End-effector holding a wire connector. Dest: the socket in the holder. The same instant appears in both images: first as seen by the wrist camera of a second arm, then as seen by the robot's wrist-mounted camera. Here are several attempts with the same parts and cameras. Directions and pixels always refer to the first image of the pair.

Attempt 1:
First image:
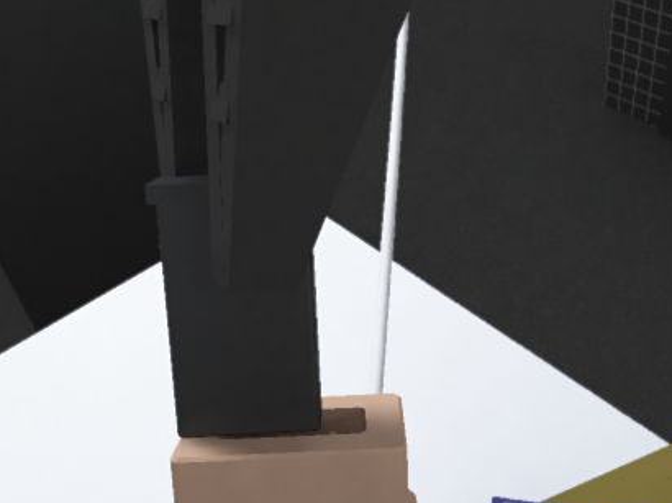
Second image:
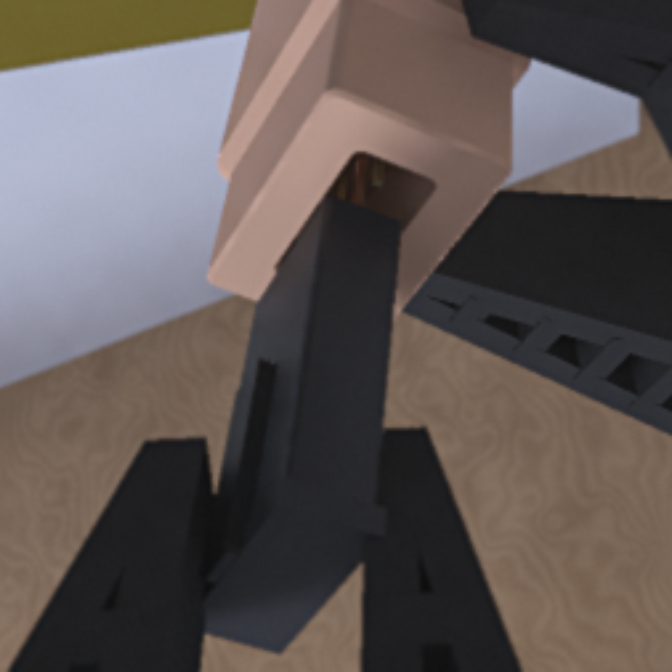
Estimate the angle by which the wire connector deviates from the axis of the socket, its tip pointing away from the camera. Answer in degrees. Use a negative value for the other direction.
0

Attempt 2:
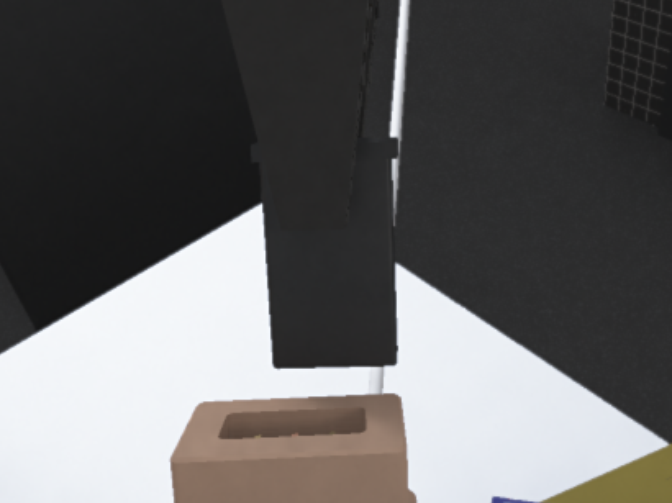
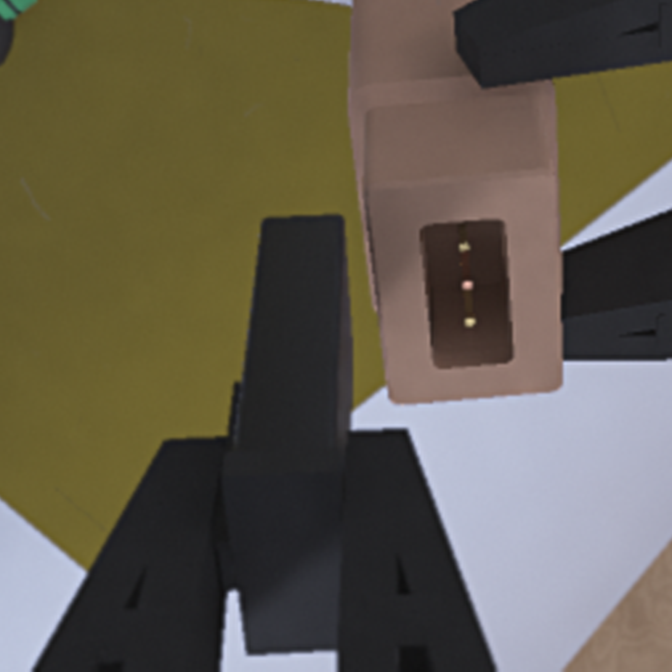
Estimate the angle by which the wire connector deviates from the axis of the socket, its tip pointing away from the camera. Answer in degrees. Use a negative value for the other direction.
0
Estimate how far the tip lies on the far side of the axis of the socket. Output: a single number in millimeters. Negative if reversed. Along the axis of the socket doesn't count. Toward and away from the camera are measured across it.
13

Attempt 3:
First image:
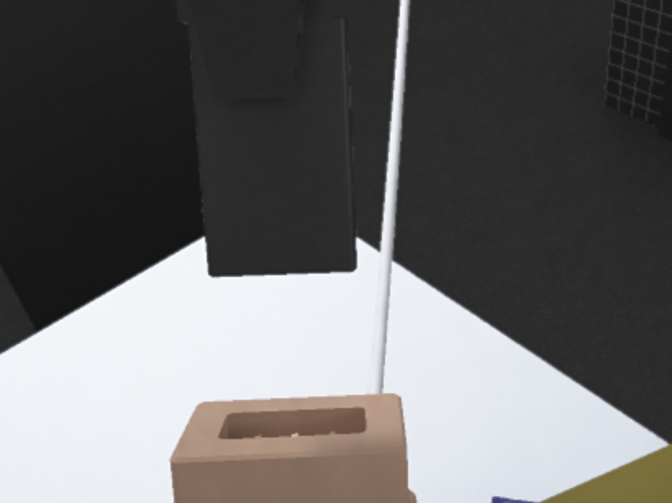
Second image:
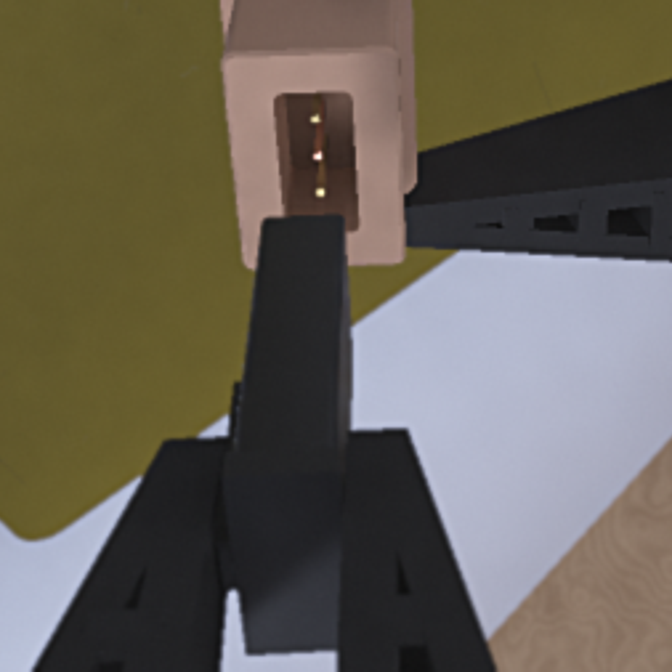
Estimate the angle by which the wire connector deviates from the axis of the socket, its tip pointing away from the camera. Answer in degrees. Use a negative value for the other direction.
0
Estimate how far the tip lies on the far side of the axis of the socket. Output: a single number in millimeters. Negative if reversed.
0

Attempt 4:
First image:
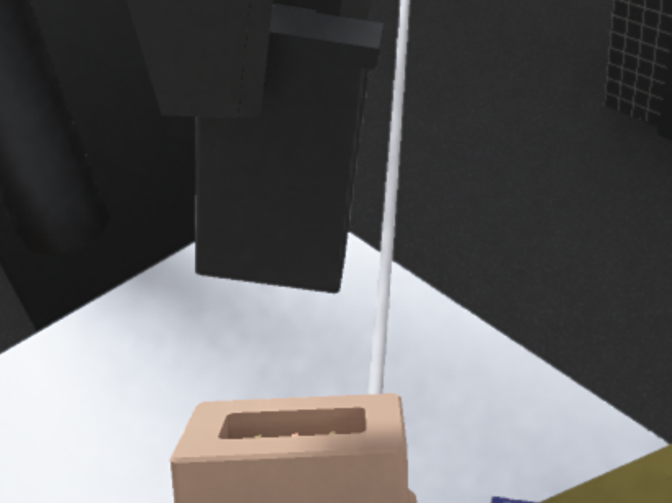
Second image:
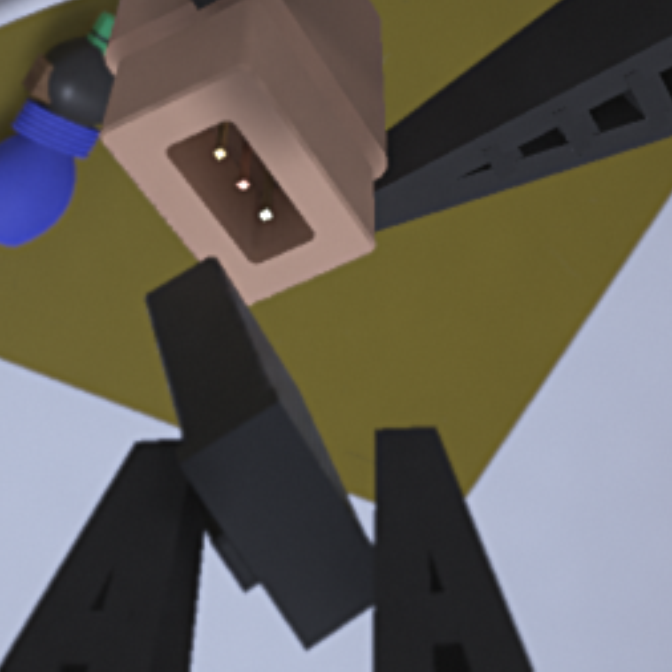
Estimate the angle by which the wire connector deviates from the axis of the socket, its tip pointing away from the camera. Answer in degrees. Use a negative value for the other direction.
22
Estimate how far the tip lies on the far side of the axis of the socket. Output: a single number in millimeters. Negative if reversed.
2

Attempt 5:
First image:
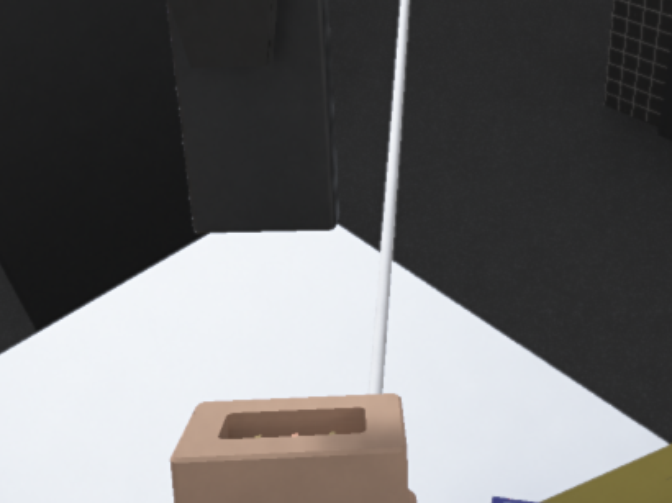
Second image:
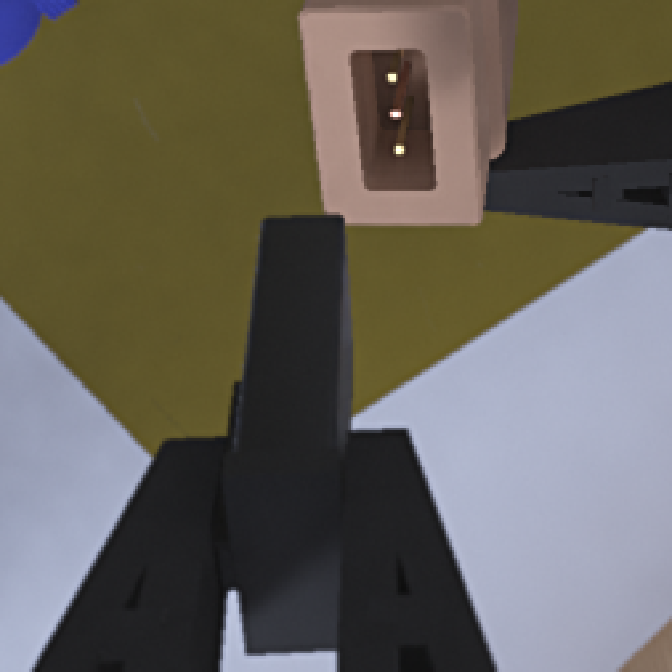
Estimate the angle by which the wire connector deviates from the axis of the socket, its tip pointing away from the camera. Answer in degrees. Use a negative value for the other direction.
8
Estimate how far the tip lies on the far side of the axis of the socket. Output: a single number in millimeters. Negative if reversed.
5
